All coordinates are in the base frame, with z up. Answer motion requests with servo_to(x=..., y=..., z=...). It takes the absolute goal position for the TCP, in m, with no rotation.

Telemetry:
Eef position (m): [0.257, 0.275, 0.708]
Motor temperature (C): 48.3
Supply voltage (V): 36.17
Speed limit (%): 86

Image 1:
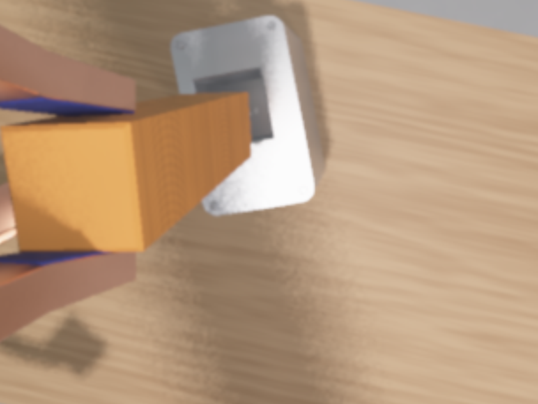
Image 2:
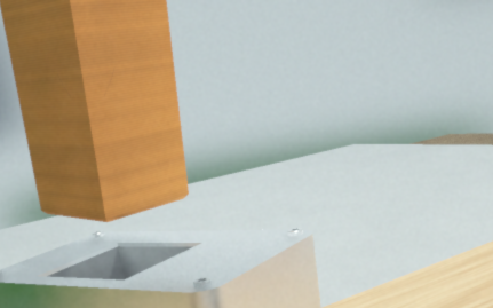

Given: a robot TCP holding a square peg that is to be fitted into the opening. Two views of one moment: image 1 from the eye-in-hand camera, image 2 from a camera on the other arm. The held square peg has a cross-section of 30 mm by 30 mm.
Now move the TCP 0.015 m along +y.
servo_to(x=0.257, y=0.290, z=0.708)
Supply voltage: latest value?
36.17 V
